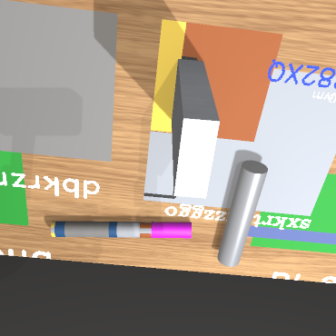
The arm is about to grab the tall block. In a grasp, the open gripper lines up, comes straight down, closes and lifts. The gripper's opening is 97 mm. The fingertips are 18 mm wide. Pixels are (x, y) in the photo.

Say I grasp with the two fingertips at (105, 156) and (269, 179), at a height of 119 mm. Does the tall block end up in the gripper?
No.
